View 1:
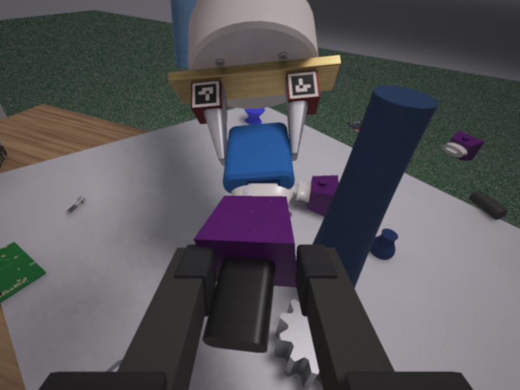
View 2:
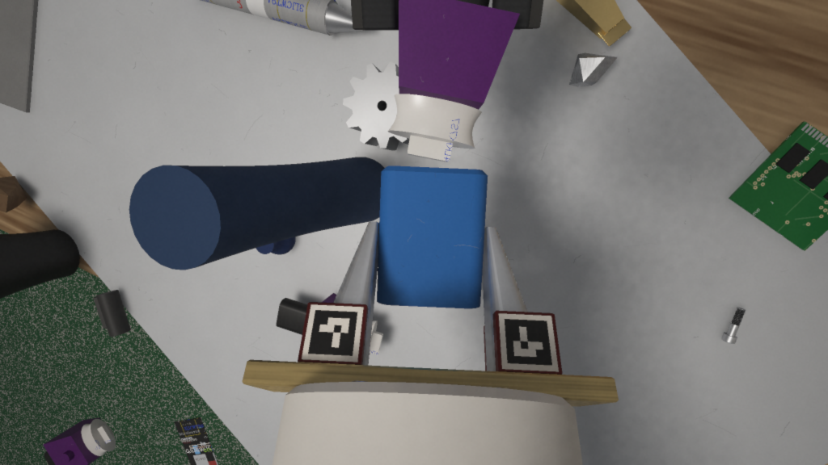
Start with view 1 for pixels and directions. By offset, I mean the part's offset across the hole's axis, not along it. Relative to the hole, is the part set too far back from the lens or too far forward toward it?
Too far forward toward the lens, 1.7 mm.
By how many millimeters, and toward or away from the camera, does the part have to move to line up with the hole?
1.7 mm away from the camera.
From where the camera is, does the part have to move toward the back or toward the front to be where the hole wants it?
back
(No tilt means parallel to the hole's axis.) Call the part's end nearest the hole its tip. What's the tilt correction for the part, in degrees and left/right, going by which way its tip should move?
8° left
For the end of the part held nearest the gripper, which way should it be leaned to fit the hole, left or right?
right
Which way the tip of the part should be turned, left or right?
It should be turned to the left.
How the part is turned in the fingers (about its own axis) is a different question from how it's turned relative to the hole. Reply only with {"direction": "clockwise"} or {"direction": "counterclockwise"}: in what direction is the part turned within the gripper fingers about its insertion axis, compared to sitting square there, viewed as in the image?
{"direction": "counterclockwise"}
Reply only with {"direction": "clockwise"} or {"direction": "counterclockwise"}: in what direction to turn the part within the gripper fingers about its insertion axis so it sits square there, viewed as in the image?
{"direction": "clockwise"}
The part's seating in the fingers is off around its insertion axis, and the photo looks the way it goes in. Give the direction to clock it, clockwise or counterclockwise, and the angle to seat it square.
clockwise, 8°
